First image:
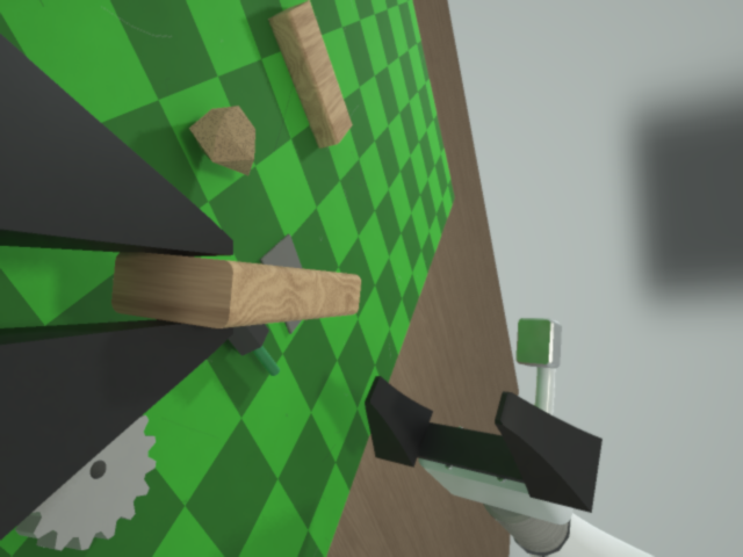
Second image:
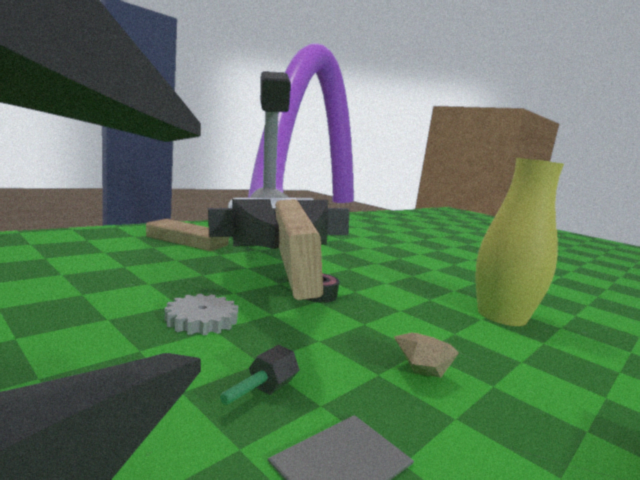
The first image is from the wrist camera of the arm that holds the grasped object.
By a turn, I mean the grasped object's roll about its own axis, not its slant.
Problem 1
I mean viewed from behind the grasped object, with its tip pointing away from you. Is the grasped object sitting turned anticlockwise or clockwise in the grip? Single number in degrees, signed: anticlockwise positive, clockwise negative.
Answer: -6
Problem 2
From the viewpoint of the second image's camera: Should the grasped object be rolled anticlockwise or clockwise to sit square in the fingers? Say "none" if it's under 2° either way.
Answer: clockwise
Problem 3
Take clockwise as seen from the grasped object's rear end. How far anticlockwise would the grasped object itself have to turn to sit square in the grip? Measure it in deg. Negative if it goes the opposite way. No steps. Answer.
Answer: 6
